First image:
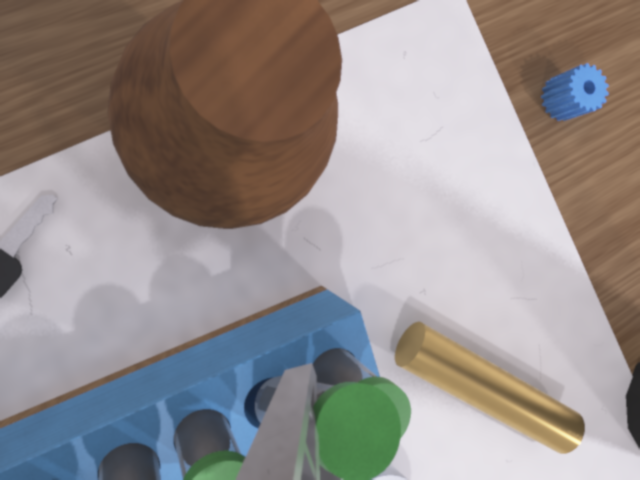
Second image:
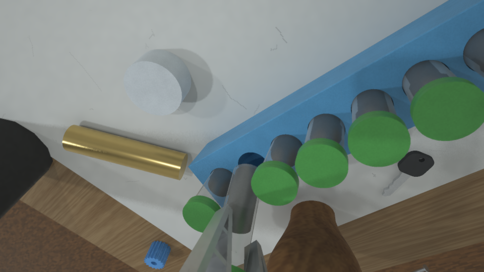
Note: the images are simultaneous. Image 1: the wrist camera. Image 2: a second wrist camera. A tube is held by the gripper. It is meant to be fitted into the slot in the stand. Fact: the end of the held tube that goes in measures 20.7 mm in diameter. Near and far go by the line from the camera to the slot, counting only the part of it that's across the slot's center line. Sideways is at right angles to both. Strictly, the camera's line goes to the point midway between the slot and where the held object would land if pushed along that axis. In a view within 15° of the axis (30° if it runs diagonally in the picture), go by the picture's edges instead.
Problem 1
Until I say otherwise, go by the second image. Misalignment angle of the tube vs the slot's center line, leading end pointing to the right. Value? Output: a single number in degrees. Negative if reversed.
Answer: -11
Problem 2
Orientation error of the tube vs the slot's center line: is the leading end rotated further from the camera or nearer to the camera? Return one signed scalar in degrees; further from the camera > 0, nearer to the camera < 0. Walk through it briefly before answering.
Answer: If it were straight, the tube would be seen about 38° from end-on
It's seen about 54° from end-on
Its back end leans 54 - 38 = 16° further from the camera, so its leading end points nearer to the camera
Answer: -16
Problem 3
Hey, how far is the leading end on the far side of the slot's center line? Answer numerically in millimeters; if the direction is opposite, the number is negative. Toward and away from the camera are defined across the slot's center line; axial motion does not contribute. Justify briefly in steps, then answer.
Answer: The second image: leading end at (248, 172), slot at (253, 165)
The first image: leading end at (280, 403), slot at (271, 403)
Let g be the gap along the axis, d the offset away from the second image's camera, and s the offset to the right in the second image
s ≈ -0.6 mm
In the second image it looks 5.3 mm out along the axis: 0.6 g + 0.8 d = 5.3
In the first image it looks 2.0 mm out along the axis: 0.49 g - 0.31 d - 0.81 s = 2.0
Solving: g = 4.9 mm, d = 2.9 mm
Answer: 2.9
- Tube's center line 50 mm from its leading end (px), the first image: (328, 420)
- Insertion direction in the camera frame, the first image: [-0.35, -0.15, 0.92]
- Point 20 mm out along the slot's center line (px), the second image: (244, 183)
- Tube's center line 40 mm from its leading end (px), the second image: (236, 226)
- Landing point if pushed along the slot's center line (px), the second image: (250, 168)
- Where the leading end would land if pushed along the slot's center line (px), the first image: (276, 398)
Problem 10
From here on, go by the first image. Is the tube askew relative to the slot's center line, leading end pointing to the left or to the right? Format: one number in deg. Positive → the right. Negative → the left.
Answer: -1
